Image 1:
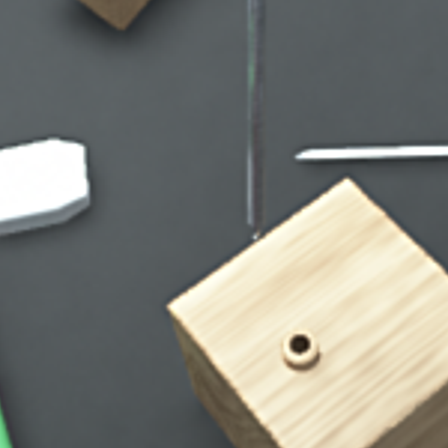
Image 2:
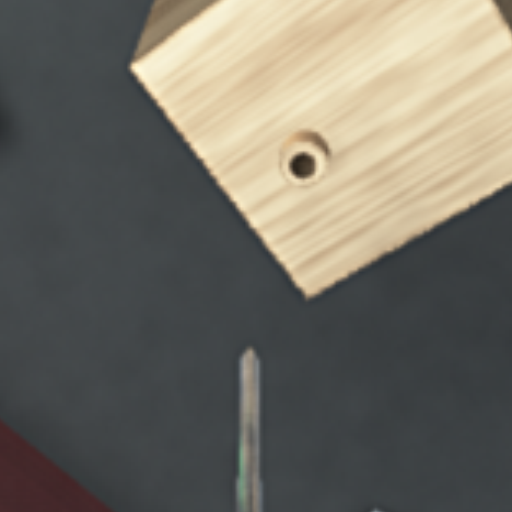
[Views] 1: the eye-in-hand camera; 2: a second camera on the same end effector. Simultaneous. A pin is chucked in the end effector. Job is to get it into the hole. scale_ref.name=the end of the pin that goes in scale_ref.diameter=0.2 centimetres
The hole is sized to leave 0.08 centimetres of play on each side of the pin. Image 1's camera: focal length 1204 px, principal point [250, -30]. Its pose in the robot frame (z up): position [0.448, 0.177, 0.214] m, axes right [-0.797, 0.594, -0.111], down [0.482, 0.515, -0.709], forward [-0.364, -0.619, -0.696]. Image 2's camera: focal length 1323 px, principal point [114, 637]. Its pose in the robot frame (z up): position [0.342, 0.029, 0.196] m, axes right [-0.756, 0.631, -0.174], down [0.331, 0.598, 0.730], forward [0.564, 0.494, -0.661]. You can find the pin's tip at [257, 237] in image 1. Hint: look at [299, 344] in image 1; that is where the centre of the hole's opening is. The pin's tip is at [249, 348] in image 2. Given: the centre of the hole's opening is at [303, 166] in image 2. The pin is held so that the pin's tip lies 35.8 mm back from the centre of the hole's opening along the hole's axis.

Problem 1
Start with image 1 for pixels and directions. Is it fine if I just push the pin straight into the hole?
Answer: No. Tilt the pin's back end 7° left and 8° closer to the camera, pivoting on its tip. Shift the pin 3 mm right and 2 mm farther from the camera. Then push it straight in.
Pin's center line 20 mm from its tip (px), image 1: [256, 131]
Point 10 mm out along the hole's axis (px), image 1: [294, 312]
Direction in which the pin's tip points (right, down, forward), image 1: [0.01, 0.81, 0.59]
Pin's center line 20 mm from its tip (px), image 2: [249, 440]
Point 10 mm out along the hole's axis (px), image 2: [296, 206]
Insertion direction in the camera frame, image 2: [0.17, -0.73, 0.66]
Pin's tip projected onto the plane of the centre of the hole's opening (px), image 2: [278, 186]
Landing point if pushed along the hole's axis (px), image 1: [281, 361]
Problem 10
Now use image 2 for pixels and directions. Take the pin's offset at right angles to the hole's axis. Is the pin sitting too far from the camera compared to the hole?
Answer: Yes
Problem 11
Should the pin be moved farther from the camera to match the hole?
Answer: No
